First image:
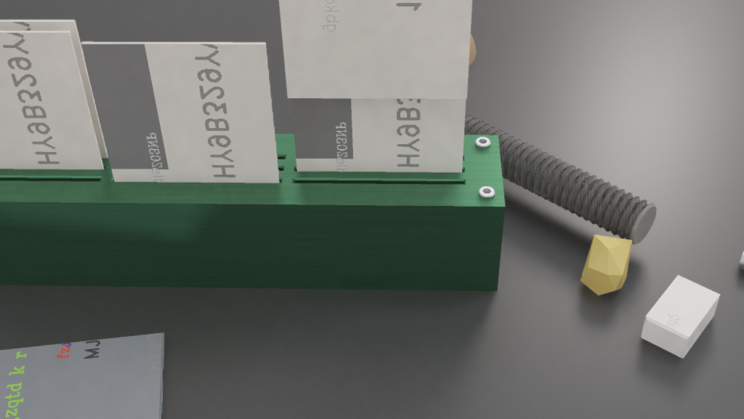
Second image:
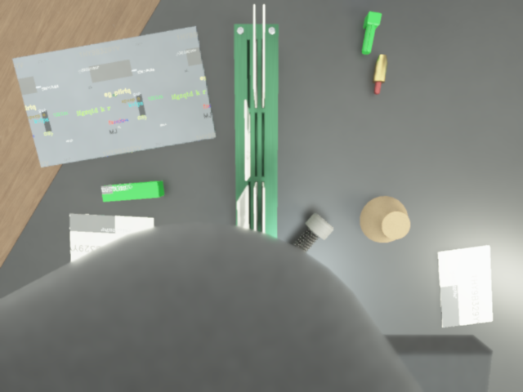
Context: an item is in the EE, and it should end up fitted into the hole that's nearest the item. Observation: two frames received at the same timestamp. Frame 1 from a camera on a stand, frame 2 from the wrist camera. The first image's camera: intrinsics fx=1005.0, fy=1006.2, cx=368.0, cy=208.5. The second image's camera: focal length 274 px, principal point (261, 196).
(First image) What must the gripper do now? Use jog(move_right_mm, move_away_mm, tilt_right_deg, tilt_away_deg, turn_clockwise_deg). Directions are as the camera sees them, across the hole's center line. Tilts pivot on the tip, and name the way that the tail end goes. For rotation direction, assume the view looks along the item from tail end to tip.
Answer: jog(0.1, -0.3, 0, 0, 0)
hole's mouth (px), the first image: (378, 181)
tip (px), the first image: (377, 98)
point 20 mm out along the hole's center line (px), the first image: (377, 131)
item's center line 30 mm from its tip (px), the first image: (375, 10)
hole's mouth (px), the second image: (249, 212)
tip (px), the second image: (248, 220)
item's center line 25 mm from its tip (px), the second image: (246, 227)
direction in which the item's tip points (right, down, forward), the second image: [0.00, -0.12, 0.99]
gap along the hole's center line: 32.2 mm
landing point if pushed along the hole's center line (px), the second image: (249, 212)
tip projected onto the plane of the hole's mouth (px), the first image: (378, 180)
